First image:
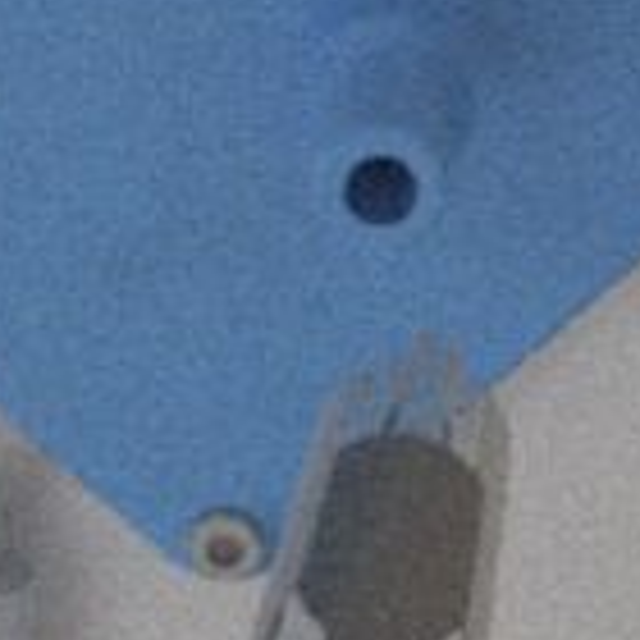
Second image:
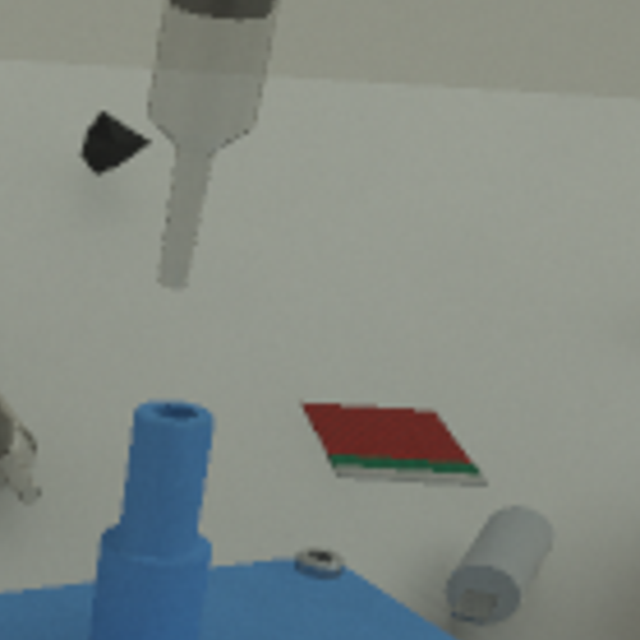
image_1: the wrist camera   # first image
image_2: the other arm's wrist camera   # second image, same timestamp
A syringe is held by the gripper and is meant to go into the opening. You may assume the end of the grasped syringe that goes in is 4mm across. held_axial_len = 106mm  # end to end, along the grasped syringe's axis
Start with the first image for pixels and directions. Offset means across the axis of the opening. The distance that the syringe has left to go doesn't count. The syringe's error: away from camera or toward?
Away from the camera.

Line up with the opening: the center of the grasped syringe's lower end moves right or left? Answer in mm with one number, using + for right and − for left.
-3.7

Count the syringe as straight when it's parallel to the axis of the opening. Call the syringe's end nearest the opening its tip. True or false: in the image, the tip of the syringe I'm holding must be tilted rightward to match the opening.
False

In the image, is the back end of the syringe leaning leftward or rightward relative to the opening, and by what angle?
Leftward, 4°

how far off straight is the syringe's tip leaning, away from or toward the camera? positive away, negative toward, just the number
+8°

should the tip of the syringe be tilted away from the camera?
no

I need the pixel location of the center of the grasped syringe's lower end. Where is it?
(434, 354)

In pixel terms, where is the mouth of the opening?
(380, 191)

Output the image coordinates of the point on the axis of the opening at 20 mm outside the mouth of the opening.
(374, 322)

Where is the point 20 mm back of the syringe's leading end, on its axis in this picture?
(409, 466)

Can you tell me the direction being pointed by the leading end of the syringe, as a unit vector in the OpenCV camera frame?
[0.14, -0.45, 0.88]

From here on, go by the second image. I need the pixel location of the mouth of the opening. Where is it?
(175, 411)

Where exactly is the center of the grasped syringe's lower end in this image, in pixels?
(171, 283)

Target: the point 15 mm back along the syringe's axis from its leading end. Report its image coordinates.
(196, 143)

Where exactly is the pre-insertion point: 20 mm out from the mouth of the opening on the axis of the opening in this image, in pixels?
(201, 223)

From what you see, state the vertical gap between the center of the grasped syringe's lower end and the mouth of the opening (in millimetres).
12.1

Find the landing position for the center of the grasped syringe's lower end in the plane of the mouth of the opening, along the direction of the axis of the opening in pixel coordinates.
(157, 392)

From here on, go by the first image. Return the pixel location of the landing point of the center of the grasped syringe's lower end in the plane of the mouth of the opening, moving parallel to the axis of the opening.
(434, 274)

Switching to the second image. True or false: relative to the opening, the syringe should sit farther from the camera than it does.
False

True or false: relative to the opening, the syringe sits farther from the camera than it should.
True

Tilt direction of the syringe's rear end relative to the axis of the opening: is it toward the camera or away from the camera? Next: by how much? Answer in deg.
8 degrees toward
